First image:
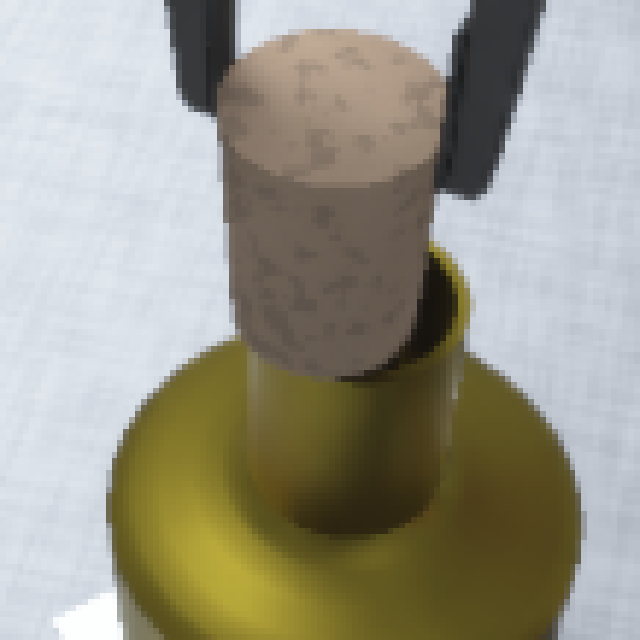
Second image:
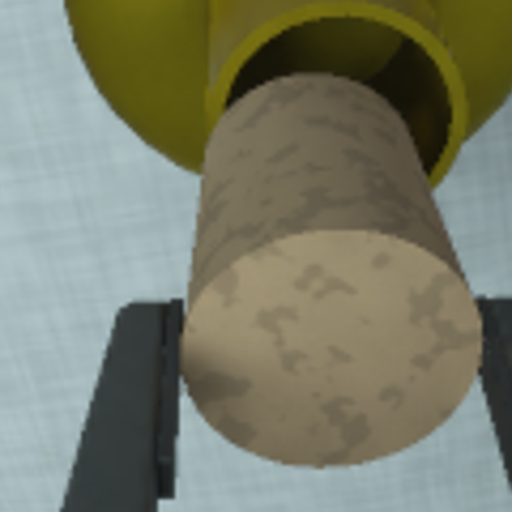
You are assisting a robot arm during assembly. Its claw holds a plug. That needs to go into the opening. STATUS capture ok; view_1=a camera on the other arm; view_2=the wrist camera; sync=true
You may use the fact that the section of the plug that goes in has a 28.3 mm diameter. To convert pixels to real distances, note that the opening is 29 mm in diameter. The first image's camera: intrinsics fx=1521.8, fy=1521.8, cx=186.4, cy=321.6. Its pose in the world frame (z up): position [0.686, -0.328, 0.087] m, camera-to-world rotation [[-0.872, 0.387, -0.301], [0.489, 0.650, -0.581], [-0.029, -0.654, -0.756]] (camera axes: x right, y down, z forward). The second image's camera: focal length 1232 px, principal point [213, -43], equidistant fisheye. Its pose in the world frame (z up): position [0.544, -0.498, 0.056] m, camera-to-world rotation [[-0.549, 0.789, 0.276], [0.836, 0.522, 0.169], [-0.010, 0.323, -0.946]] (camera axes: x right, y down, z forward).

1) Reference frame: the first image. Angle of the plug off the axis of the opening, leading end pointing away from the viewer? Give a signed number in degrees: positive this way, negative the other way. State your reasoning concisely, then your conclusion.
Leading end at [322, 306]
30 mm back along its center line: [331, 154]
If it were straight, that would be at [331, 154]
The difference has a component of 0.0 px toward the viewer
At about 5.24 px/mm, that's 0.0 / 5.24 = 0.0 mm
Its tail end leans asin(0.0 / 30) = 0° that way
So: 0
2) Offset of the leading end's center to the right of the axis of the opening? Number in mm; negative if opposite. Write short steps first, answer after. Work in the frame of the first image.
Leading end at [322, 306], opening at [359, 296]
Gap along the axis ≈ 1.9 mm
Pushed straight in, it lands at [322, 315]
Its miss has a component of 36.1 px to the left
Scale that way ≈ 6.82 px/mm
Offset = 36.1 / 6.82 = 5.3 mm
So: -5.3
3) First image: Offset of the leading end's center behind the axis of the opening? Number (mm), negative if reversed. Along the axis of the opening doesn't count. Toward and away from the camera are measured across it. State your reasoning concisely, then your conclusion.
The first image: leading end at [322, 306], opening at [359, 296]
The second image: leading end at [309, 170], opening at [338, 123]
Let g be the gap along the axis, d the offset away from the first image's camera, and s the offset to the right in the first image
s ≈ -5.3 mm
In the first image it looks -1.8 mm out along the axis: 0.67 g + 0.74 d + 0.01 s = -1.8
In the second image it looks 5.2 mm out along the axis: 0.45 g - 0.88 d - 0.14 s = 5.2
Solving: g = 1.9 mm, d = -4.1 mm
So: -4.1
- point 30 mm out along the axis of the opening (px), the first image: [372, 146]
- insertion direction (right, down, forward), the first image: [0.03, 0.65, 0.76]
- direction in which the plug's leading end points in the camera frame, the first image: [0.03, 0.65, 0.76]
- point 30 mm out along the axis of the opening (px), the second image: [361, 251]
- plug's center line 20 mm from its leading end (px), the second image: [320, 255]
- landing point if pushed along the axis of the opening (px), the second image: [308, 163]
